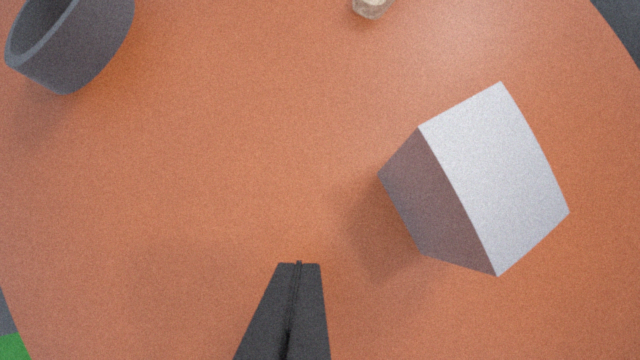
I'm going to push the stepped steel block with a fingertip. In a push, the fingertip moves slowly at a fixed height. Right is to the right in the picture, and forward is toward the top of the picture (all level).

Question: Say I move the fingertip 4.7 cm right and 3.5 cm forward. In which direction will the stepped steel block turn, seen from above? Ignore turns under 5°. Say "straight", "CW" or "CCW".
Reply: CW

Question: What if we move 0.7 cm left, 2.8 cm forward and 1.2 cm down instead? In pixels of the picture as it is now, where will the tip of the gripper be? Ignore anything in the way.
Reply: (285, 201)
